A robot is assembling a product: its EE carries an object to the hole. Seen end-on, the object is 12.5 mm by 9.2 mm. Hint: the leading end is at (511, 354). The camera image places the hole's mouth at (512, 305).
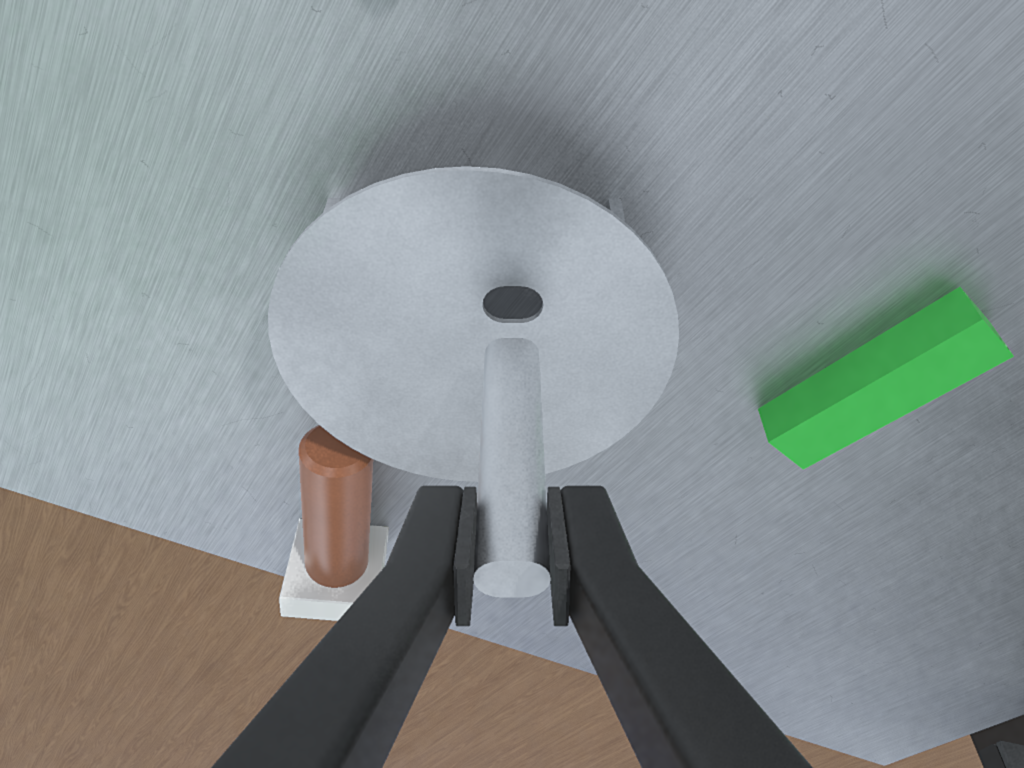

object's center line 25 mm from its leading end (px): (511, 425)
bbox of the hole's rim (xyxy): [482, 286, 542, 323]
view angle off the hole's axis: 38 deg
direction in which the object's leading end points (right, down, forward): [0.00, -0.60, 0.80]
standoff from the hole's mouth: 10.7 mm
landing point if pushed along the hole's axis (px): (512, 324)

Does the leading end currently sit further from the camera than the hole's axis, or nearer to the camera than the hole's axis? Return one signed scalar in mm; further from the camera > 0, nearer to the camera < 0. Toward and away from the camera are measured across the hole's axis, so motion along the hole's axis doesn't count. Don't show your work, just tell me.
+5.9

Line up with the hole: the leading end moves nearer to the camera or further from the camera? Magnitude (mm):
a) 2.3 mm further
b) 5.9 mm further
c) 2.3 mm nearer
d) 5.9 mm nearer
d

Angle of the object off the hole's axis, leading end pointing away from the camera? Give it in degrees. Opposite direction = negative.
+7

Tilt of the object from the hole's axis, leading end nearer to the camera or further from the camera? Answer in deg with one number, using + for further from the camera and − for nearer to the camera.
+7

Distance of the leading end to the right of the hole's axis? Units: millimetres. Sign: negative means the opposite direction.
-0.1
